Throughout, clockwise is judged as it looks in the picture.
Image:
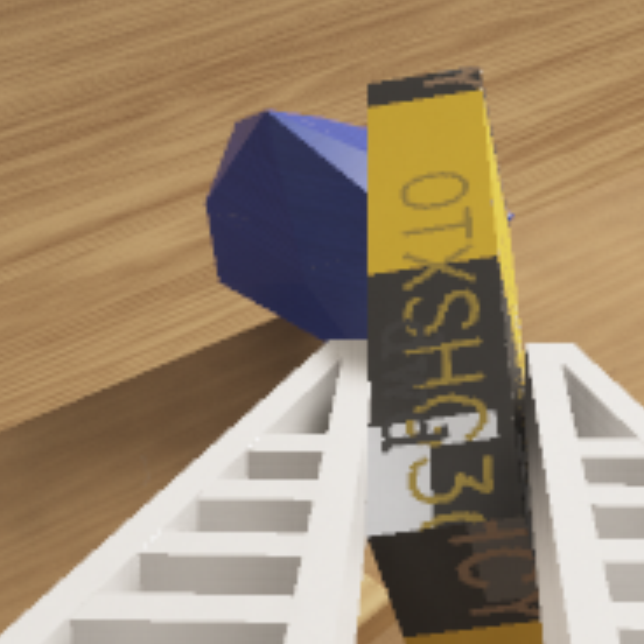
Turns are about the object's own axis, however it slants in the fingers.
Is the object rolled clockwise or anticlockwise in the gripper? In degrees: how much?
10° anticlockwise
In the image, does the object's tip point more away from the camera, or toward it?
Away
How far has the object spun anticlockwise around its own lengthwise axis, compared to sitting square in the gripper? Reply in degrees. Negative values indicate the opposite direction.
10
